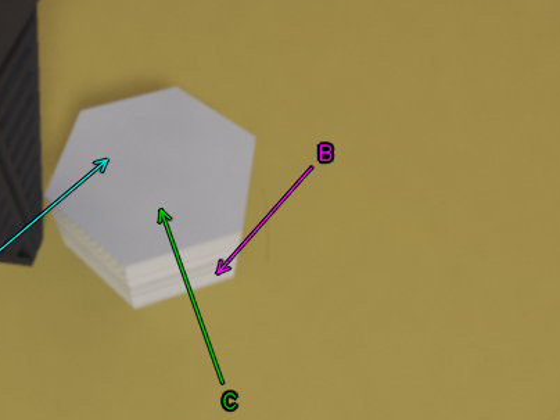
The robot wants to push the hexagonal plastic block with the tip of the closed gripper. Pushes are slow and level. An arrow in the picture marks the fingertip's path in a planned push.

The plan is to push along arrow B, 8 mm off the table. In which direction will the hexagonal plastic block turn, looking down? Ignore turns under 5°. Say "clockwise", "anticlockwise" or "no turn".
clockwise
